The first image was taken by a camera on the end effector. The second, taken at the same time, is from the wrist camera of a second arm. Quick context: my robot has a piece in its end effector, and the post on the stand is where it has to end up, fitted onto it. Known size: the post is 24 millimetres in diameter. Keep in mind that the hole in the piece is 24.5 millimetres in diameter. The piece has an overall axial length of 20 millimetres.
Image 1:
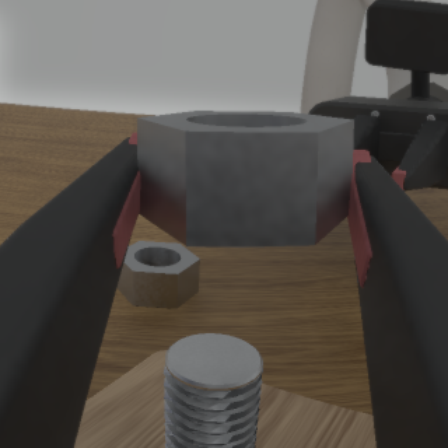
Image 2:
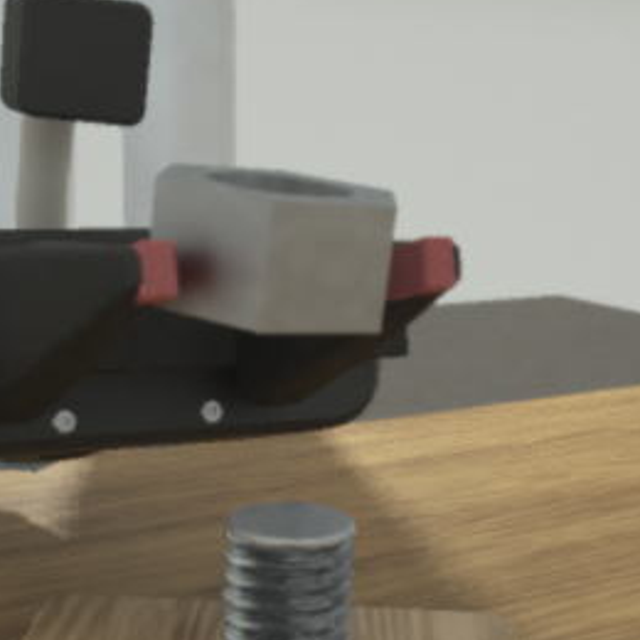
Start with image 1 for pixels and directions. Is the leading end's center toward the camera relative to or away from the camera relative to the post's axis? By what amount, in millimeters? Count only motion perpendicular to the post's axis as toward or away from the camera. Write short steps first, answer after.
Image 1: leading end at (245, 217), post at (214, 357)
Image 2: leading end at (265, 305), post at (290, 519)
Let g be the gap along the axis, d the offset away from image 1's camera, and s the offset to the right in image 1
s ≈ 4.9 mm
In image 1 it looks 29.4 mm out along the axis: 0.81 g + 0.58 d - 0.01 s = 29.4
In image 2 it looks 36.1 mm out along the axis: 0.95 g - 0.28 d - 0.14 s = 36.1
Solving: g = 38.0 mm, d = -2.3 mm
Answer: 2.3 mm toward
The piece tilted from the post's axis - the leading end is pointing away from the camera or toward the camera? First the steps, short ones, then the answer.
Leading end at (245, 217)
20 mm back along its center line: (246, 121)
If it were straight, that would be at (252, 123)
The difference has a component of 1.2 px away from the camera
At about 0.88 px/mm, that's 1.2 / 0.88 = 1.4 mm
Its top leans asin(1.4 / 20) = 4° that way, so its leading end points toward the camera
Answer: toward
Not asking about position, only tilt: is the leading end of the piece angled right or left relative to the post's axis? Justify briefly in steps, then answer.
Leading end at (245, 217)
20 mm back along its center line: (246, 121)
If it were straight, that would be at (252, 123)
The difference has a component of 6.0 px left
At about 4.98 px/mm, that's 6.0 / 4.98 = 1.2 mm
Its top leans asin(1.2 / 20) = 3° that way, so its leading end points right
Answer: right
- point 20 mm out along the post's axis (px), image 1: (218, 285)
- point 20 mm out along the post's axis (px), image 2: (294, 410)
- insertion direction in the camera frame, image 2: [-0.04, 0.96, 0.29]
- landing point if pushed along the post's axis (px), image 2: (259, 518)
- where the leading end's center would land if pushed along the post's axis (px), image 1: (235, 364)
